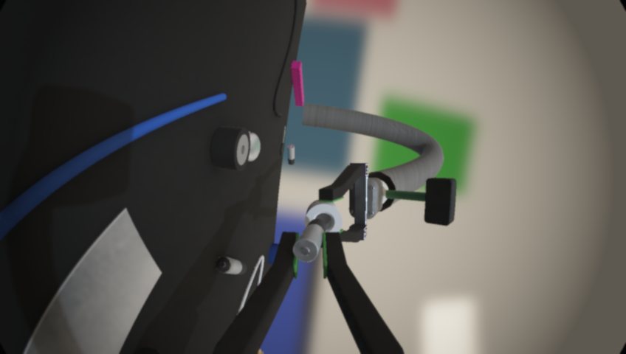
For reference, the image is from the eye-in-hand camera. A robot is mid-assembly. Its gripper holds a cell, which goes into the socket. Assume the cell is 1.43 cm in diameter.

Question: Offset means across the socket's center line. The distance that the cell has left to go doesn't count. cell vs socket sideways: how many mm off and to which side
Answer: 5 mm, left
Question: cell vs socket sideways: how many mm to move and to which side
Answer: 5 mm, right
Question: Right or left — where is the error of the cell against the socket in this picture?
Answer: Left
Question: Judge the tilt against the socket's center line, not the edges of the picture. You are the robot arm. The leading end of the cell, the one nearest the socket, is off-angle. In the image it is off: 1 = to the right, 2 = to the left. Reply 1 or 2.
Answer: 1
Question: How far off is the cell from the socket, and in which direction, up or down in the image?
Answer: 2 mm down
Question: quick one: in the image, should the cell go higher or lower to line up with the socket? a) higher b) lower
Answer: a
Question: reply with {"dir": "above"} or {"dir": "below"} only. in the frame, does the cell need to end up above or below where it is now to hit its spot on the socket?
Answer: {"dir": "above"}
